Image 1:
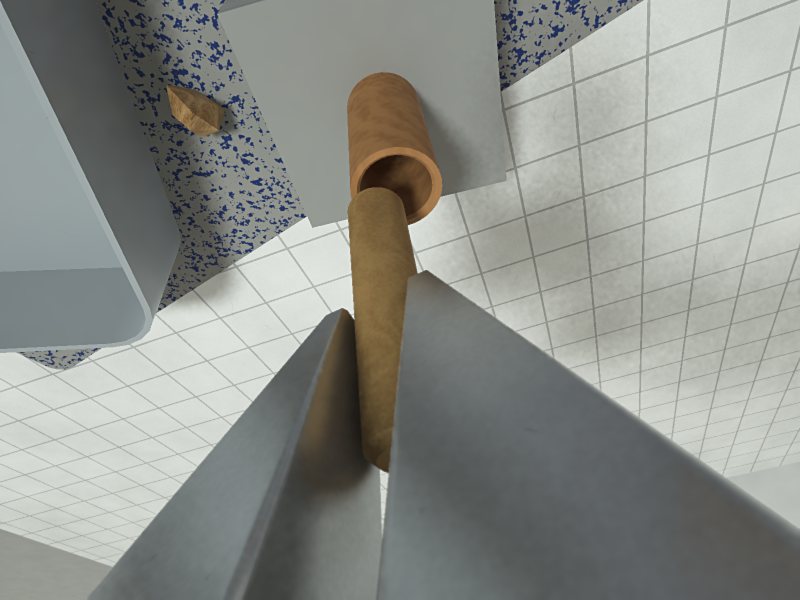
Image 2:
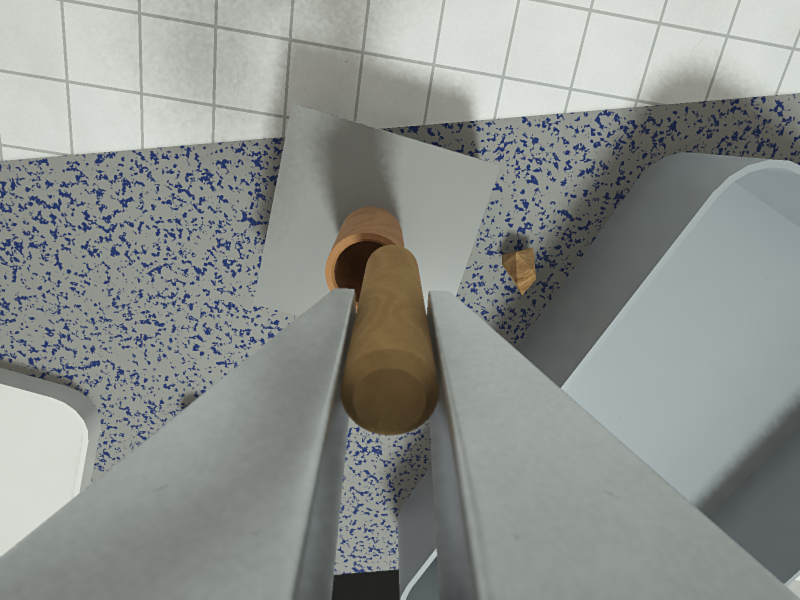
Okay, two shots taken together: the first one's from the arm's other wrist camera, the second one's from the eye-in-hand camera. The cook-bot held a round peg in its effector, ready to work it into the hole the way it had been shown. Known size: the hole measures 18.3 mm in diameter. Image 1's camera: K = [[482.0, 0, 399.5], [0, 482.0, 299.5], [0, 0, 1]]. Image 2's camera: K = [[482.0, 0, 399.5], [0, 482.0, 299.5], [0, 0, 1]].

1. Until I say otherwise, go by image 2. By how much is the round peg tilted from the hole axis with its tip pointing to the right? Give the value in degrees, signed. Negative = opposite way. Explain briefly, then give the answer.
Tip at (392, 268)
50 mm back along its center line: (390, 344)
If it were straight, that would be at (396, 345)
The difference has a component of 5.3 px to the left
At about 5.58 px/mm, that's 5.3 / 5.58 = 0.9 mm
Its back end leans asin(0.9 / 50) = 1° that way, so its tip points to the right
Final answer: 1
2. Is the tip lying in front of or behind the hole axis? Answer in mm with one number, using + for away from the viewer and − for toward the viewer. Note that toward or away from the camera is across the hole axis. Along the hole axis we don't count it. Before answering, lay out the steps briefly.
Image 2: tip at (392, 268), hole at (366, 273)
Image 1: tip at (375, 207), hole at (396, 189)
Let g be the gap along the axis, d the offset away from image 2's camera, and s the offset to the right in image 2
s ≈ 7.0 mm
In image 2 it looks -2.4 mm out along the axis: 0.29 g + 0.95 d - 0.09 s = -2.4
In image 1 it looks 3.5 mm out along the axis: 0.54 g - 0.8 d + 0.26 s = 3.5
Solving: g = 0.2 mm, d = -1.9 mm
Final answer: -1.9
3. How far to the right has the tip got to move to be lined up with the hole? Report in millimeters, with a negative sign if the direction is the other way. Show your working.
Tip at (392, 268), hole at (366, 273)
Gap along the axis ≈ 0.3 mm
Pushed straight in, it lands at (392, 268)
Its miss has a component of 25.2 px to the right
Scale that way ≈ 3.6 px/mm
Offset = 25.2 / 3.6 = 7.0 mm
Final answer: -7.0
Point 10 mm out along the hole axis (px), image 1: (400, 213)
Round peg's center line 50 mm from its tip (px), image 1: (396, 362)
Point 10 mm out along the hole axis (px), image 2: (365, 284)
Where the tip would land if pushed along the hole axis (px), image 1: (375, 206)
